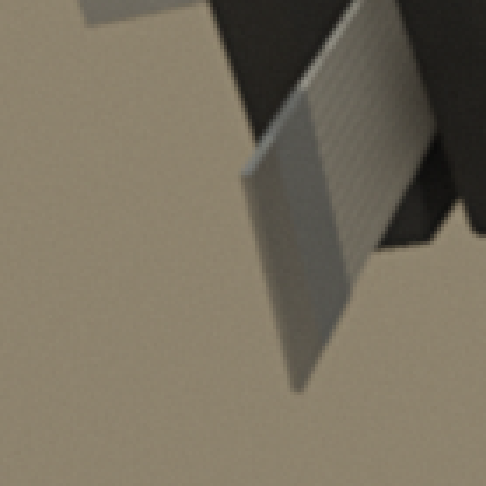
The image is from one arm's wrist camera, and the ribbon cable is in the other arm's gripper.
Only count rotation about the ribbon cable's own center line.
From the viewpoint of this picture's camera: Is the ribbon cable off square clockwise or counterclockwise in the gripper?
clockwise
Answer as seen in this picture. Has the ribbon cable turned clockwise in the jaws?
yes
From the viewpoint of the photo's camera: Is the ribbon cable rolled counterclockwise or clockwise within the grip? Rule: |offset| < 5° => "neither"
clockwise
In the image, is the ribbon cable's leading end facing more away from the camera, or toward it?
toward
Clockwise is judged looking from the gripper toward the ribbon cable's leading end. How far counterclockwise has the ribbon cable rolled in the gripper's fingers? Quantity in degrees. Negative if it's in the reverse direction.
10
